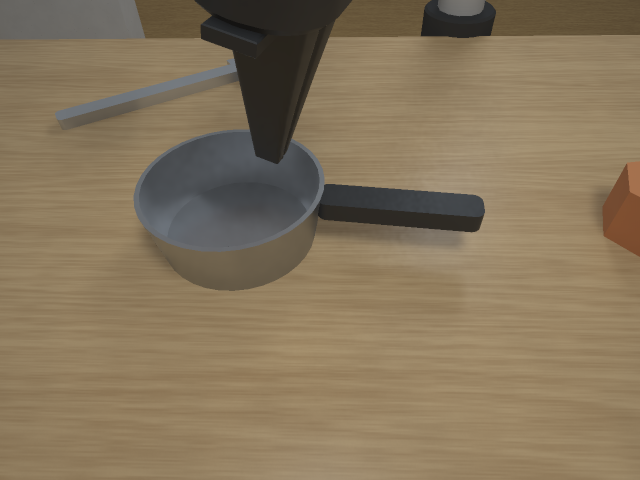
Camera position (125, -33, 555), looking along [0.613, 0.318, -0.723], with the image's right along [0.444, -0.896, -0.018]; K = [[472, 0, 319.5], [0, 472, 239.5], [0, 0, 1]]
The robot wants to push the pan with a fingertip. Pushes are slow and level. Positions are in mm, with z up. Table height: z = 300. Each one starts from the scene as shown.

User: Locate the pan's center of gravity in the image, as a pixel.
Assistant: (247, 215)

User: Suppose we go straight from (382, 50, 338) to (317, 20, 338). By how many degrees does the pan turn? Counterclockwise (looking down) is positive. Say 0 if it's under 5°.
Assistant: -30

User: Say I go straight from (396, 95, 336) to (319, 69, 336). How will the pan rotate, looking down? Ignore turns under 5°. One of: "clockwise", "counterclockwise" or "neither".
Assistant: clockwise

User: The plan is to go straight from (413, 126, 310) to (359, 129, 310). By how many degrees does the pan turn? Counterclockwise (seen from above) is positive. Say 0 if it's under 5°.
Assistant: 0

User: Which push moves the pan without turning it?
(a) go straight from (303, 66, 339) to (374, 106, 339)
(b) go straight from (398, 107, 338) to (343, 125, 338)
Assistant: (b)

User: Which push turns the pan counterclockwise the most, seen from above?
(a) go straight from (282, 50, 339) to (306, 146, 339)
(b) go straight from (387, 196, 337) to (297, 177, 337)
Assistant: (b)
